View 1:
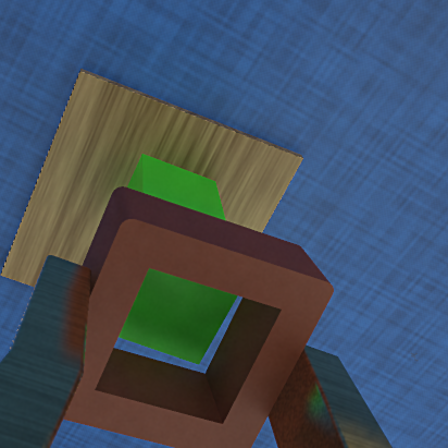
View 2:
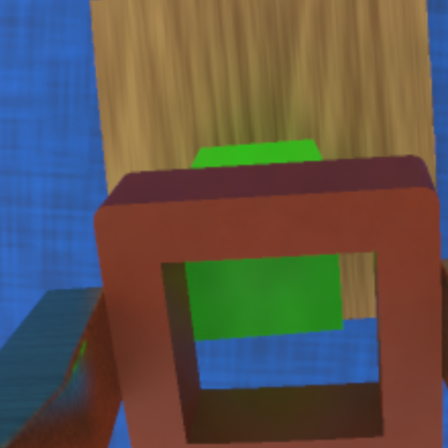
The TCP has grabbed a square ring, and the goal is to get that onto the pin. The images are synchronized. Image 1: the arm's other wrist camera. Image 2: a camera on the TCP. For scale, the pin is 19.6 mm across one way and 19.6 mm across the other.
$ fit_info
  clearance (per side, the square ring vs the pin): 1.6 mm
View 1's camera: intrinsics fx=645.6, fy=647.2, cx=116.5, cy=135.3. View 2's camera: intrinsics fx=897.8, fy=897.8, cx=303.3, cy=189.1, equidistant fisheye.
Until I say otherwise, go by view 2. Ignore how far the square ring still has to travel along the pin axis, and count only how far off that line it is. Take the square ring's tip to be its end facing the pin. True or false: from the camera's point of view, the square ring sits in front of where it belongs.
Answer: False
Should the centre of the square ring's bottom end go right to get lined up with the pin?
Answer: No
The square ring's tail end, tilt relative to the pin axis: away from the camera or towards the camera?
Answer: Away
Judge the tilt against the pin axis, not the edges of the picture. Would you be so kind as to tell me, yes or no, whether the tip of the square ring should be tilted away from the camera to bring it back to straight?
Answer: Yes
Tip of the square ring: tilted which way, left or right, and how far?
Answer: 5° to the right
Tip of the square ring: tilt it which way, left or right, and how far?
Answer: 5° to the left
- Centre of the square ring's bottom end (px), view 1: (172, 304)
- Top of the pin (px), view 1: (172, 310)
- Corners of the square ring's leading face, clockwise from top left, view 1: (115, 182), (306, 247), (222, 411), (41, 362)
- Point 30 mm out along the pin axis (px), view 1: (184, 439)
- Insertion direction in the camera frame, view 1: [0.03, -0.37, 0.93]
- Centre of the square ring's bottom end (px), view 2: (282, 305)
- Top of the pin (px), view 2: (261, 262)
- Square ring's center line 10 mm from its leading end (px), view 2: (277, 342)
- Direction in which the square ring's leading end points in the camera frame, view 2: [0.03, -0.29, 0.96]
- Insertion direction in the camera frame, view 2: [-0.05, -0.17, 0.98]
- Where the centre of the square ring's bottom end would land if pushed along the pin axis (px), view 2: (281, 293)
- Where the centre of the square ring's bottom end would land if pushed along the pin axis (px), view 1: (171, 288)
